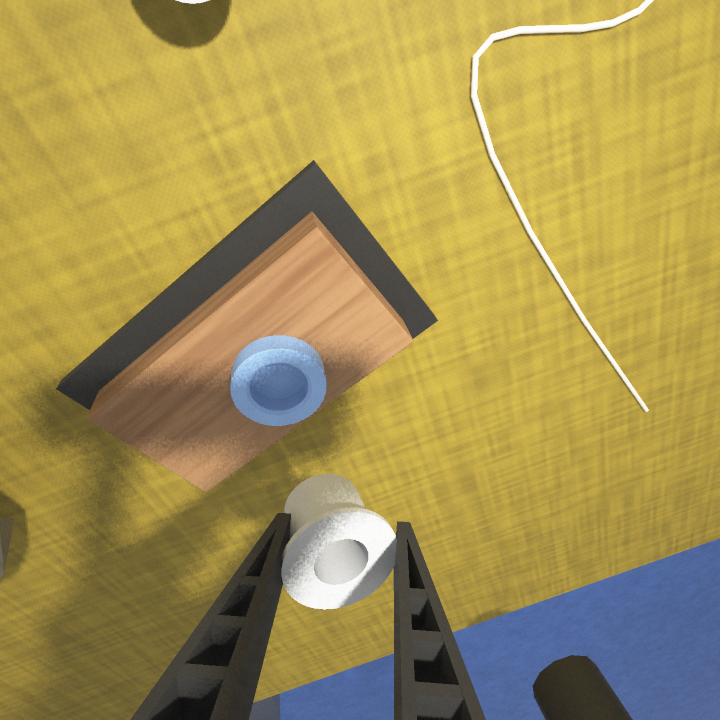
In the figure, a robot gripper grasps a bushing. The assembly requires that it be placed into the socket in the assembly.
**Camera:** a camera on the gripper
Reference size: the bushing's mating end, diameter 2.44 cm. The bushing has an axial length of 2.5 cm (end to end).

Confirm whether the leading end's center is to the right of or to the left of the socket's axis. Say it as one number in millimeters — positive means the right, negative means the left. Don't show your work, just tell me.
11.7
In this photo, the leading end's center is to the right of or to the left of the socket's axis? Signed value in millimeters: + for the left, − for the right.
-11.7
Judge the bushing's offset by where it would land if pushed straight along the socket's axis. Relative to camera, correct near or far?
Far
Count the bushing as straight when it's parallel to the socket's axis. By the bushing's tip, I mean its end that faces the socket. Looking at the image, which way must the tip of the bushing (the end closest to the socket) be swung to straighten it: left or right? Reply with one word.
right
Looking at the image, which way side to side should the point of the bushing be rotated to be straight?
Right
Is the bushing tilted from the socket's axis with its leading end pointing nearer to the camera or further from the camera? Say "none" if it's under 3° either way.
further
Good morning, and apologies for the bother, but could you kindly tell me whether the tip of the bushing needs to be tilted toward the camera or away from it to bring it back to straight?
Toward
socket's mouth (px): [279, 389]
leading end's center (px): [322, 506]
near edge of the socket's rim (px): [276, 365]
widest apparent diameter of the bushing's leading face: 77 px
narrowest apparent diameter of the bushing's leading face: 61 px
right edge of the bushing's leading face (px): [358, 498]
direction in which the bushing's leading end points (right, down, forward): [-0.29, -0.35, 0.89]
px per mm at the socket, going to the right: 2.3
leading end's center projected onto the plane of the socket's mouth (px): [305, 380]
